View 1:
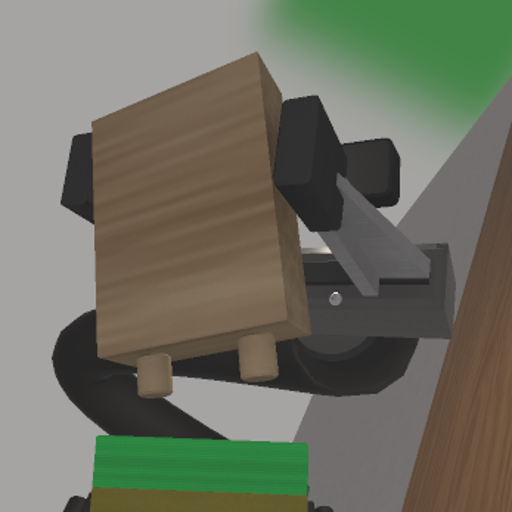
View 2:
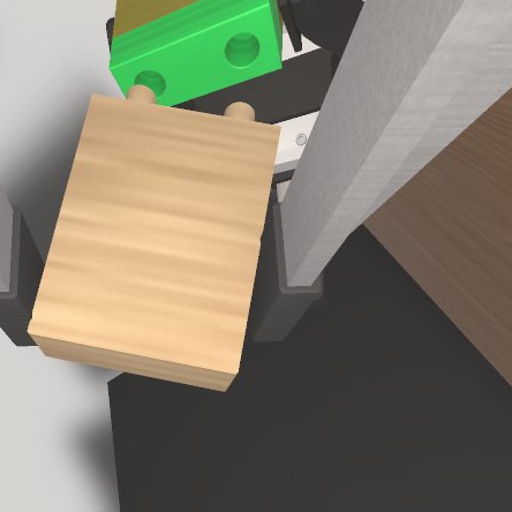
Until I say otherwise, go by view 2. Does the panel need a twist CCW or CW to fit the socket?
It needs a 25° twist CCW.
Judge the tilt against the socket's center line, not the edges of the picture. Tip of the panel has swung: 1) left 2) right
2
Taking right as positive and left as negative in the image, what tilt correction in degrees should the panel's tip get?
-7°
